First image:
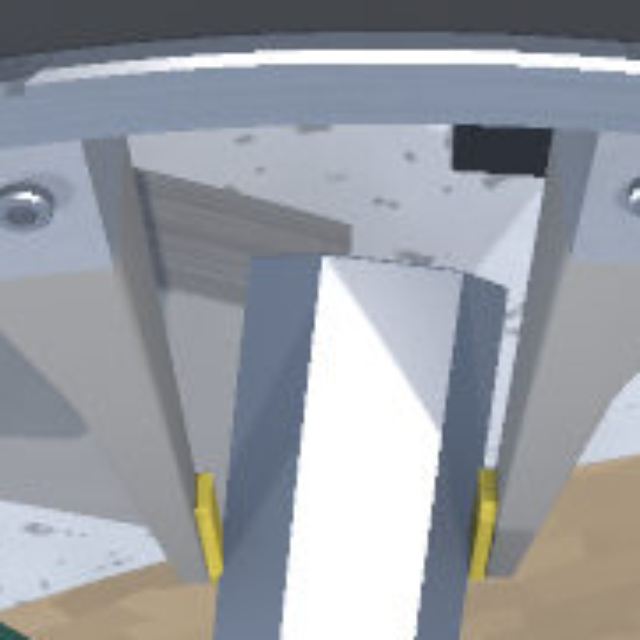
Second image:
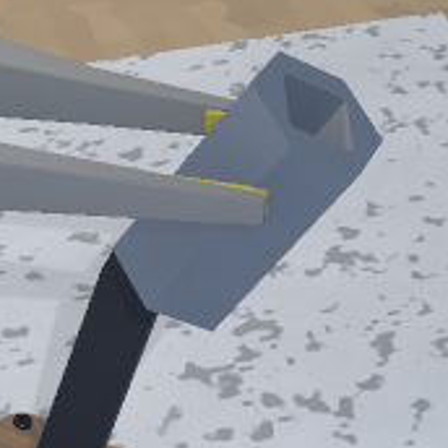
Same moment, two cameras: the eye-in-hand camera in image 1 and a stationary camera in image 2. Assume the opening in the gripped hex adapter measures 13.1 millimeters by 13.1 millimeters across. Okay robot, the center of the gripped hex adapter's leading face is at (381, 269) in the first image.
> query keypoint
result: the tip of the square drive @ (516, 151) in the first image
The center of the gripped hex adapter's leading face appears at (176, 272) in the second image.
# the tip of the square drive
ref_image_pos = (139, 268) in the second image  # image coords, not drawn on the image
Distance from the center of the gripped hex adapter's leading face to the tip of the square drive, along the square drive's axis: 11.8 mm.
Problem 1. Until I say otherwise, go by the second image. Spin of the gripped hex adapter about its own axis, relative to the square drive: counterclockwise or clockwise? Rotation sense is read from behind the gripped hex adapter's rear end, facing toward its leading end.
counterclockwise
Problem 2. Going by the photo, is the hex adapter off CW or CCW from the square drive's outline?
It's off 22.9° CCW.
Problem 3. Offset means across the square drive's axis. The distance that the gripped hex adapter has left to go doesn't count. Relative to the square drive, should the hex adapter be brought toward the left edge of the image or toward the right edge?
It should be brought toward the left edge.
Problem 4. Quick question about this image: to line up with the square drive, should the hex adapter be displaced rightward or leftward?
It should be displaced leftward.
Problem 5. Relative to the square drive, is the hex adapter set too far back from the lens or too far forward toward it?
Too far forward toward the lens, 13.8 mm.
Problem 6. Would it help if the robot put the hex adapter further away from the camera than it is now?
Yes
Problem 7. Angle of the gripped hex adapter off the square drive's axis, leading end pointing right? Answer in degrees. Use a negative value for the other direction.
-15.2
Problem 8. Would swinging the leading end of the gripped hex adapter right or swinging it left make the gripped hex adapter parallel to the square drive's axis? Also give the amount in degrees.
15.2 degrees right
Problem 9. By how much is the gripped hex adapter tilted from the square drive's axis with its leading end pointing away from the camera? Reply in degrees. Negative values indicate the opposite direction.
6.0
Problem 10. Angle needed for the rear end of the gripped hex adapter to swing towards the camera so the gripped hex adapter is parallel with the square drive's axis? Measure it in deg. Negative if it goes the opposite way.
-6.0
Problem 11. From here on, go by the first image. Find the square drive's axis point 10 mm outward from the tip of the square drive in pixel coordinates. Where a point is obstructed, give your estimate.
(514, 235)
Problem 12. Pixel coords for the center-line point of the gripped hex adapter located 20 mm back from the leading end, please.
(359, 447)
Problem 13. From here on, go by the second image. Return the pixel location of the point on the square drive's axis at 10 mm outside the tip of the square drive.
(154, 228)
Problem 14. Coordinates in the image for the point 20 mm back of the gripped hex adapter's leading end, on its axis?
(234, 207)
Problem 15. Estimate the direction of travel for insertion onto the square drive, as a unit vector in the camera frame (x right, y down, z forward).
[-0.37, 0.77, 0.52]
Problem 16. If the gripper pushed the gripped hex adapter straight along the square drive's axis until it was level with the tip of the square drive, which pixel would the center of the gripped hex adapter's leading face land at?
(157, 320)
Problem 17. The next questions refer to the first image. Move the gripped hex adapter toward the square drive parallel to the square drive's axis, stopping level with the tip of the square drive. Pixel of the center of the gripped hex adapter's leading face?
(385, 173)
